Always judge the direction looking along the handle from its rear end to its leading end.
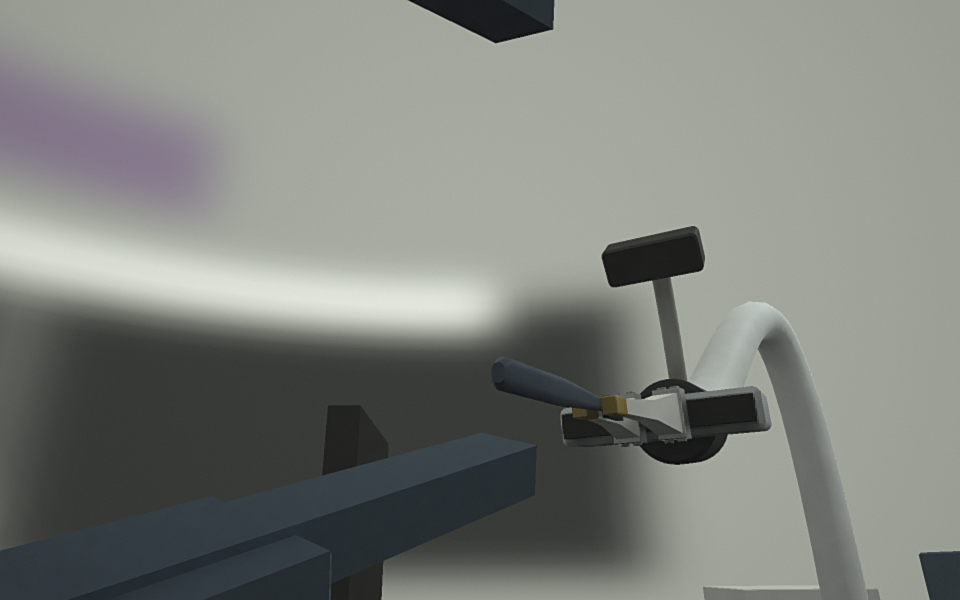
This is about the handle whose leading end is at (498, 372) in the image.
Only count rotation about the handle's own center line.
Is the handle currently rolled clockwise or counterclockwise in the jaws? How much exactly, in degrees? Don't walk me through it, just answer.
4° counterclockwise

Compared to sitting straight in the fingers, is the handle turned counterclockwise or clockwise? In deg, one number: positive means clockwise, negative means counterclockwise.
-4
